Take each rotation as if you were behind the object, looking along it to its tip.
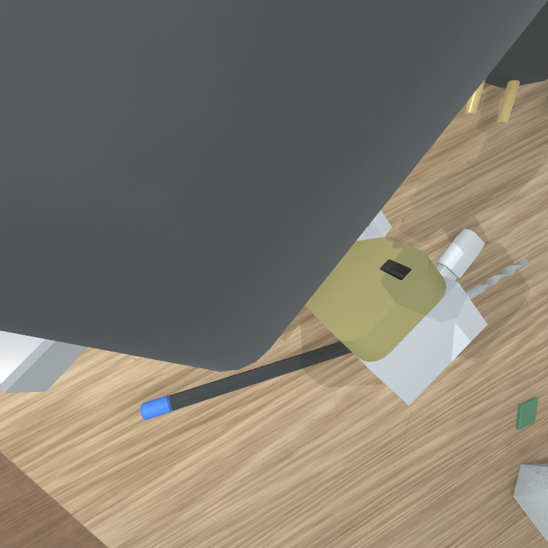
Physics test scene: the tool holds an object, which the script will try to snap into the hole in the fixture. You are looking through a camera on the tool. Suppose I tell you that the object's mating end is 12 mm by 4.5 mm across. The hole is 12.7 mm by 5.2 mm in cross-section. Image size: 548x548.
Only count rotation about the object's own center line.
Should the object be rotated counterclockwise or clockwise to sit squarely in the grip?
clockwise
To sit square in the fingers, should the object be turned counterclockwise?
no
